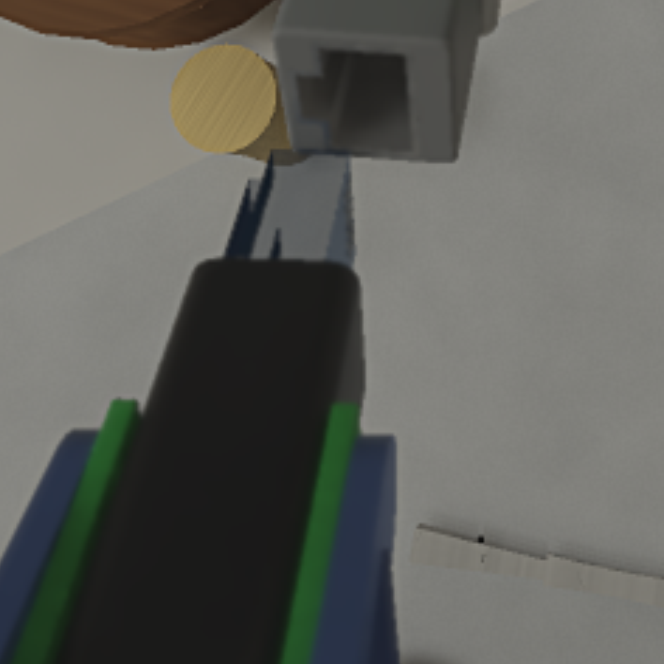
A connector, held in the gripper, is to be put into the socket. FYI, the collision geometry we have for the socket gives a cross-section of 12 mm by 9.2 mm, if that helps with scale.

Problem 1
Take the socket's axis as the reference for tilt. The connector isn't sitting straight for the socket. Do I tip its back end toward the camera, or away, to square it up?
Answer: Away
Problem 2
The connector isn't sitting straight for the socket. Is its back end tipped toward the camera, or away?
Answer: Toward
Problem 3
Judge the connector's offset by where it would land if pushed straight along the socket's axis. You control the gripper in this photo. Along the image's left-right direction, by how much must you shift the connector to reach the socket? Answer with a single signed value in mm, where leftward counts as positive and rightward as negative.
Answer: -2 mm
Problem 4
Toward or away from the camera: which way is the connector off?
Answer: Away from the camera
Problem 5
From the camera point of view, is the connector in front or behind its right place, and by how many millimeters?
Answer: Behind, 13 mm
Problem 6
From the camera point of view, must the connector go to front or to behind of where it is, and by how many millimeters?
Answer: To front, 13 mm
